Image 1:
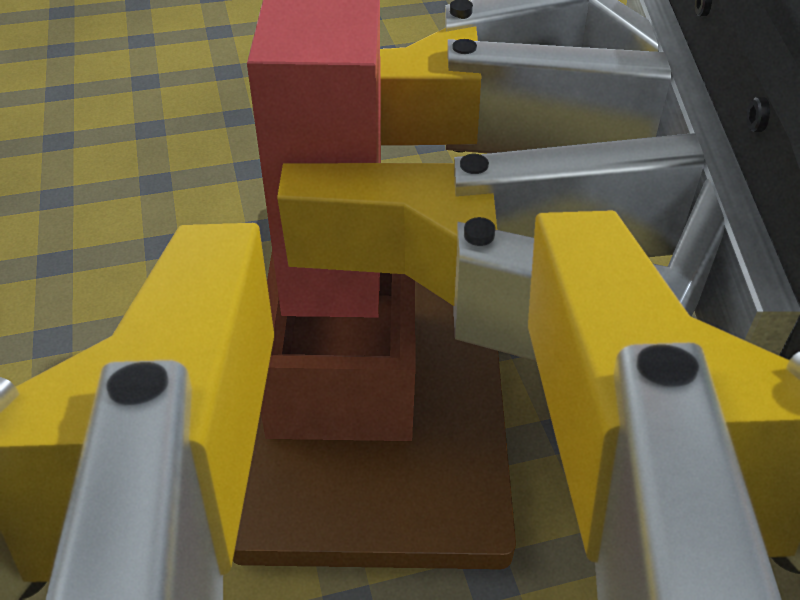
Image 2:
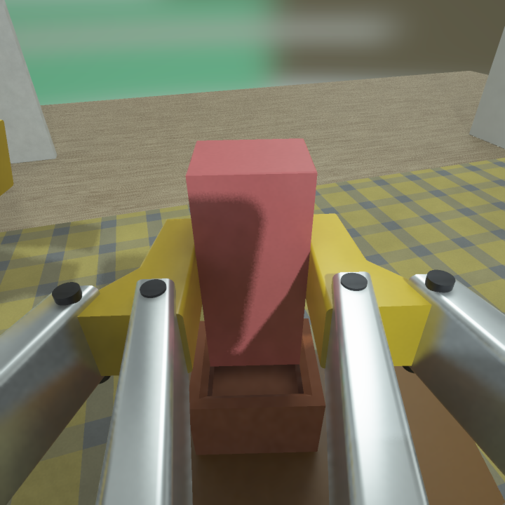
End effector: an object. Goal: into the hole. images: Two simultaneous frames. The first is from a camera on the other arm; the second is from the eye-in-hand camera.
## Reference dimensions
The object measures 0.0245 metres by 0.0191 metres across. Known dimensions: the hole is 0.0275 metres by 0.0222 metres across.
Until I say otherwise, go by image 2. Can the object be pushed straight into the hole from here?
Yes. It's lined up and straight, so push it straight in.

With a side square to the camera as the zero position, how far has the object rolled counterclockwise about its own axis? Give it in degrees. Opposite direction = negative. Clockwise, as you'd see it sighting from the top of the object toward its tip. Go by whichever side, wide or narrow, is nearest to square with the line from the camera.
1
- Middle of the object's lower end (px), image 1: (333, 273)
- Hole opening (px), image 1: (339, 299)
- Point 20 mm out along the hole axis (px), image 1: (335, 230)
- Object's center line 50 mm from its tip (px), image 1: (319, 57)
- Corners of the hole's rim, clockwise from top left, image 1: (294, 254), (392, 256), (390, 349), (281, 348)
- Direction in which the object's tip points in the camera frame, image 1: [-0.01, 0.69, 0.73]
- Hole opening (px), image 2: (254, 358)
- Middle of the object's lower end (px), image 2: (254, 338)
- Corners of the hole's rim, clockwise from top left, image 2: (212, 332), (295, 329), (304, 389), (206, 392)
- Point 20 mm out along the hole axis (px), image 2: (253, 311)
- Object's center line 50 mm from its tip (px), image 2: (251, 182)
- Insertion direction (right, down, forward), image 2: [0.01, 0.81, 0.58]
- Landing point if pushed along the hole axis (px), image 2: (254, 356)
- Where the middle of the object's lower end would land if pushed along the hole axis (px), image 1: (335, 299)

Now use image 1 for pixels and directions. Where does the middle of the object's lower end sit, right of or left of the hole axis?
Left

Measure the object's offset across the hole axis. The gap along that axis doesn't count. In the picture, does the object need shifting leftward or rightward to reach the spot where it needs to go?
It needs shifting rightward.
